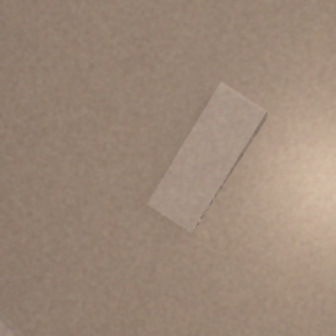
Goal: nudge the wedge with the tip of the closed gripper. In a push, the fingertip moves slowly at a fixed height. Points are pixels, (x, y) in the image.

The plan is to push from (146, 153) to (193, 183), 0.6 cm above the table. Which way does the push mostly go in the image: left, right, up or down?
right

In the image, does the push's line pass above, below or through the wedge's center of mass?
Below it

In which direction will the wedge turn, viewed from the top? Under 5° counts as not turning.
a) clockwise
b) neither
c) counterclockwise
c
